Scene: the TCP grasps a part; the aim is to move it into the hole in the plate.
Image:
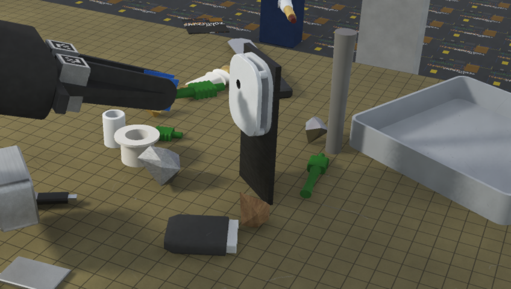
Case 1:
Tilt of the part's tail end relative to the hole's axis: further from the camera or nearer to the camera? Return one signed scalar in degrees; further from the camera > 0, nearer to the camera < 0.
0
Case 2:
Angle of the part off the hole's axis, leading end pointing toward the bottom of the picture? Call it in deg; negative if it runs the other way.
0
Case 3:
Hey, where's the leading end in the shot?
[223, 86]
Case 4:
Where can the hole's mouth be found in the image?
[238, 84]
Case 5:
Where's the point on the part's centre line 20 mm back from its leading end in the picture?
[195, 91]
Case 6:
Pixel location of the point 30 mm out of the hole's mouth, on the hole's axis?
[197, 90]
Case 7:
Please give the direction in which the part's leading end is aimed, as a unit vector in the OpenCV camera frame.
[0.89, -0.18, 0.41]
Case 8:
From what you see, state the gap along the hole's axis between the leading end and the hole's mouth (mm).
11.1
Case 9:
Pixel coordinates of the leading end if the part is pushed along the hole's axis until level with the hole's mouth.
[238, 84]
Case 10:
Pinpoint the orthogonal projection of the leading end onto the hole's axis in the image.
[223, 86]
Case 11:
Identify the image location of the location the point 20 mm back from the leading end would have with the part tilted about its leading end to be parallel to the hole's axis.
[195, 91]
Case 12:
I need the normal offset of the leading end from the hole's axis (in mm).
0.0
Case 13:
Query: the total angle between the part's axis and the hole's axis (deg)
0
